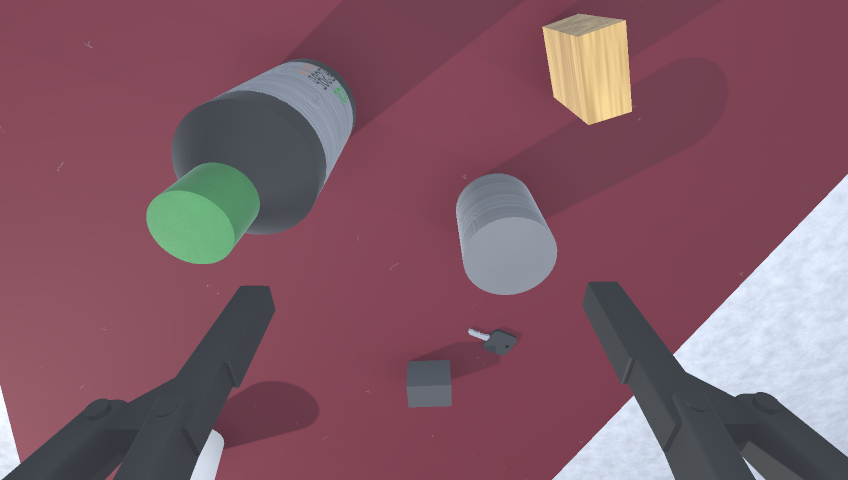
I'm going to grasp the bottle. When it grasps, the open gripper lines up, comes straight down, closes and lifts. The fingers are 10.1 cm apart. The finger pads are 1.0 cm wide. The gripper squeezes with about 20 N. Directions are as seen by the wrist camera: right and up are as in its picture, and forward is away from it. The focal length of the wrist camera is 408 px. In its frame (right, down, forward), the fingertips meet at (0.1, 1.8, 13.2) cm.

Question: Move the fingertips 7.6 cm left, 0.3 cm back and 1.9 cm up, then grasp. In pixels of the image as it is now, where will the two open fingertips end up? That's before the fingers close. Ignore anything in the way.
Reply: (31, 239) and (348, 235)

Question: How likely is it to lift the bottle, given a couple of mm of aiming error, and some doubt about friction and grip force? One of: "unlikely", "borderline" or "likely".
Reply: unlikely
